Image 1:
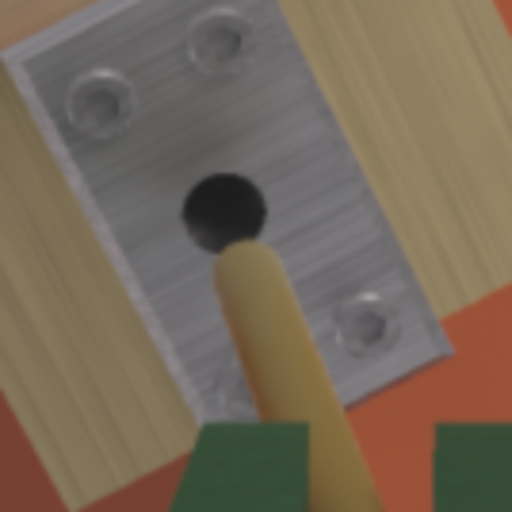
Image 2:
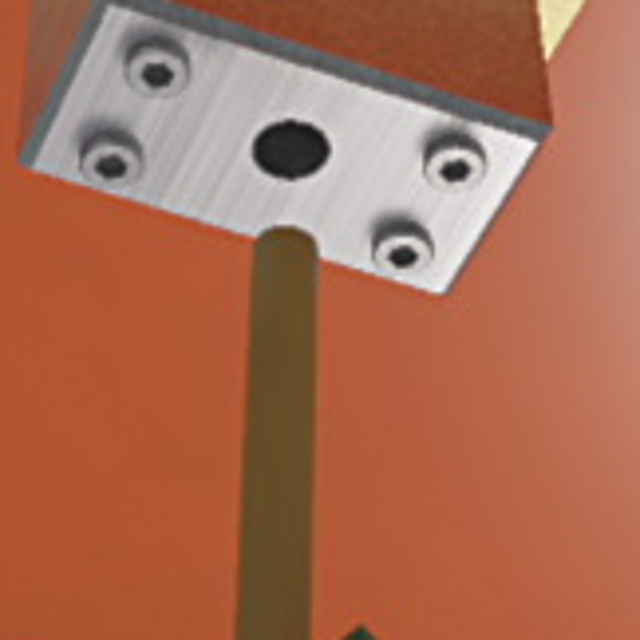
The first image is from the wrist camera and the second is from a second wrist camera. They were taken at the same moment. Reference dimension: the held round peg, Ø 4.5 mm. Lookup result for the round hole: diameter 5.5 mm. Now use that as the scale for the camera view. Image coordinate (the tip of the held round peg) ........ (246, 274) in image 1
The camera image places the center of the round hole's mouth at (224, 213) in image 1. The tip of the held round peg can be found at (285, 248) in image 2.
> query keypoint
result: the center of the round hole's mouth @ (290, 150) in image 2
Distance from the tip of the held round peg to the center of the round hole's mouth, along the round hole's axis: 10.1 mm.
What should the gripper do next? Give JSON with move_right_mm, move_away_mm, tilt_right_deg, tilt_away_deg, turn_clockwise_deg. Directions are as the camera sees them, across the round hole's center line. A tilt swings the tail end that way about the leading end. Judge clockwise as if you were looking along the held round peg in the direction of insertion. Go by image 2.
{"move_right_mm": 0.5, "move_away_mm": 0.3, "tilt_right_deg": 2, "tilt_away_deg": 1, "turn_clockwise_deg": 0}
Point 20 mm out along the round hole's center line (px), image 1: (266, 321)
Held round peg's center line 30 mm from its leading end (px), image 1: (327, 484)
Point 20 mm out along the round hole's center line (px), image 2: (294, 360)
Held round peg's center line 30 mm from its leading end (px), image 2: (273, 600)
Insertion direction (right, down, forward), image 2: [-0.02, -0.68, 0.74]
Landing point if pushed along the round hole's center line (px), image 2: (283, 146)
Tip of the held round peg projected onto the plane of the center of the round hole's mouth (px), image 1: (226, 221)
